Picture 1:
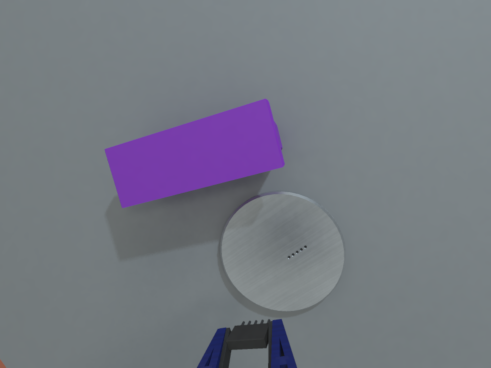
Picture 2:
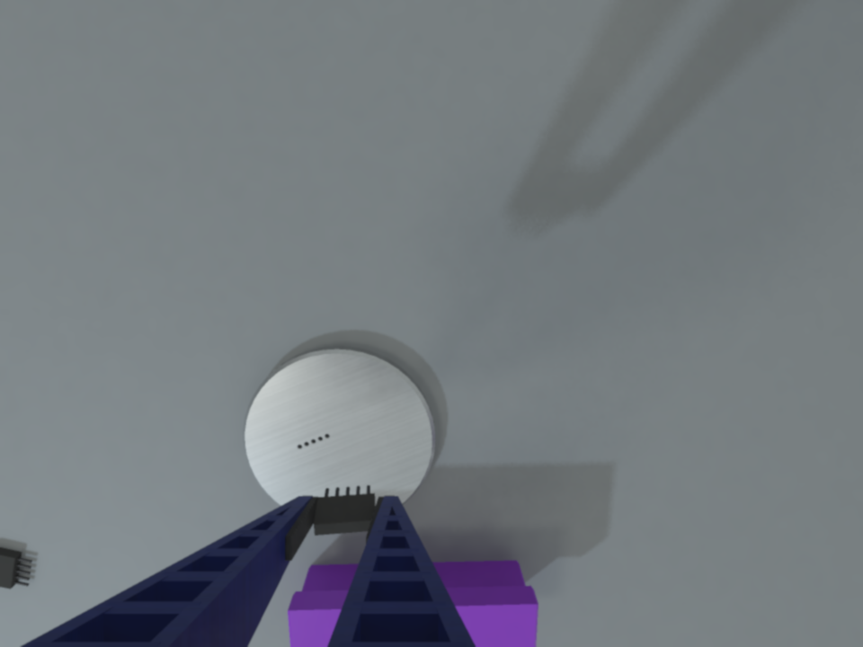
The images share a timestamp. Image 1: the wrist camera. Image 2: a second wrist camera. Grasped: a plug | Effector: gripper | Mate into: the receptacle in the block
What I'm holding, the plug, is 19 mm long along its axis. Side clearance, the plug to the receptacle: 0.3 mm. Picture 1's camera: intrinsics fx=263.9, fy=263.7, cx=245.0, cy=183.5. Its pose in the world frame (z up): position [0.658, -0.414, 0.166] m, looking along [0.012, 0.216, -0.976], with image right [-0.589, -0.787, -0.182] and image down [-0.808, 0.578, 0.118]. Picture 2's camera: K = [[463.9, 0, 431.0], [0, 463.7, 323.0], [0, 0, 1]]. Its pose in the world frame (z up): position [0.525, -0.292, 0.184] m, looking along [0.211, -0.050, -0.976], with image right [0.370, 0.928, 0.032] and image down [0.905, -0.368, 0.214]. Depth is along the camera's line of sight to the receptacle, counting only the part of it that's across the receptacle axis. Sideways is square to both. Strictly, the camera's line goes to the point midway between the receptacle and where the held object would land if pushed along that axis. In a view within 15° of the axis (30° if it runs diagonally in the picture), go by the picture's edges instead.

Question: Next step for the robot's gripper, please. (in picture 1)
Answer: Swing the plug's tail end 6.5° right and 3.0° to the far side, pivoting on its leading end. Turn it 21.8° counterclockwise, as seen from its tail end. Shift the plug 19.4 mm right and 18.7 mm to the near side. Then push it straight in.
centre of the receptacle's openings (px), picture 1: [297, 252]
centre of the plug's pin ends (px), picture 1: [256, 321]
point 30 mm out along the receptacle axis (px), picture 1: [297, 270]
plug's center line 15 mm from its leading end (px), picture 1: [248, 339]
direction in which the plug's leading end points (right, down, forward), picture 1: [0.29, -0.05, 0.96]
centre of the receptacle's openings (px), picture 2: [313, 441]
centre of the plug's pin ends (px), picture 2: [348, 488]
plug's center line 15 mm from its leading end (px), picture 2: [345, 518]
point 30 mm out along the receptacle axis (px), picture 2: [297, 475]
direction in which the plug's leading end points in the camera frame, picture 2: [-0.12, -0.30, 0.95]
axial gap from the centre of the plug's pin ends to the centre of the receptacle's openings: 57.2 mm
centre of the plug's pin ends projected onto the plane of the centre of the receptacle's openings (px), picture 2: [365, 419]
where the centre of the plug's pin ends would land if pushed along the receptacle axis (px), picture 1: [267, 272]
